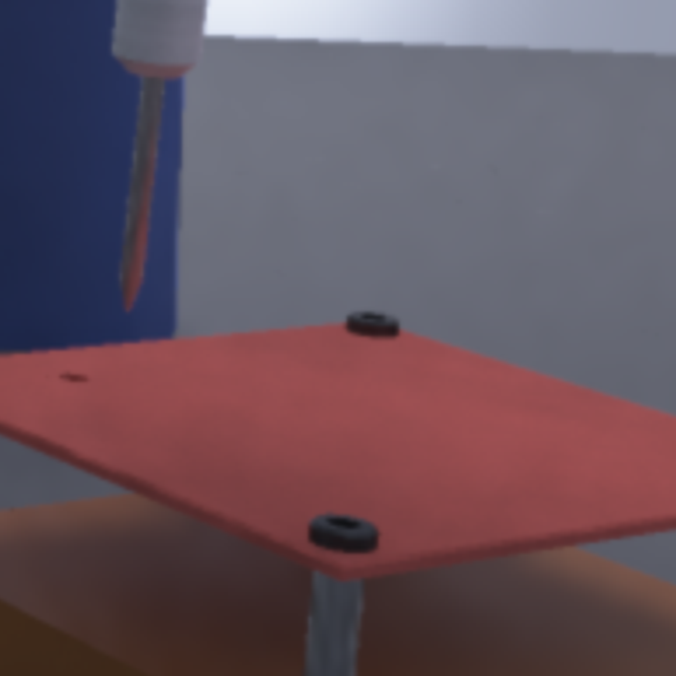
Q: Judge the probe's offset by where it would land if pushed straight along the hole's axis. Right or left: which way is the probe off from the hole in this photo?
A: It's off to the right.
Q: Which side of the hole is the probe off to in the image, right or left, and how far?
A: Right, 5.6 mm
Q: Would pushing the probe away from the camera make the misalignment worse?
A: No
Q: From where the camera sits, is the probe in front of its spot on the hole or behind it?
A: in front
